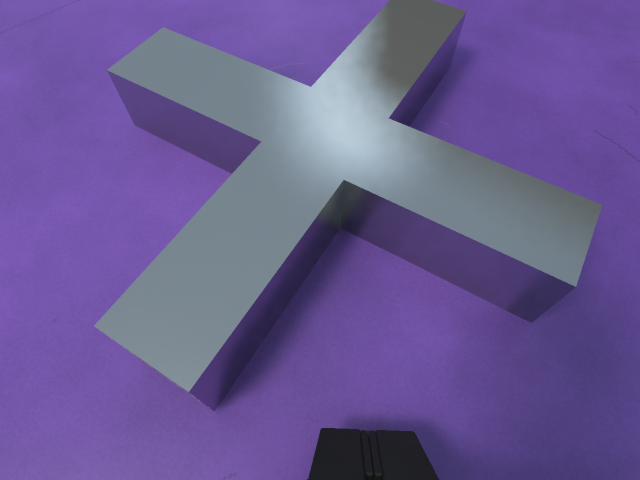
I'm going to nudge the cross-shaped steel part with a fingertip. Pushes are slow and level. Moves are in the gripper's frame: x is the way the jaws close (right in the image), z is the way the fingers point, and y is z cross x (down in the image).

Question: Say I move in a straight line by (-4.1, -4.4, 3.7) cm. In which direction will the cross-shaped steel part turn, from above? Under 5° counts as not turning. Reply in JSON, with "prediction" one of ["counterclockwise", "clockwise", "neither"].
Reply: {"prediction": "clockwise"}

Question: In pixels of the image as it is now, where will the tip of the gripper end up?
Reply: (227, 247)

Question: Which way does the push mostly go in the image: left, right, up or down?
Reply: up

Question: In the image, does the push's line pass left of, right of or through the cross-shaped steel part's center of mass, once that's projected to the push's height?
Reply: Left of it
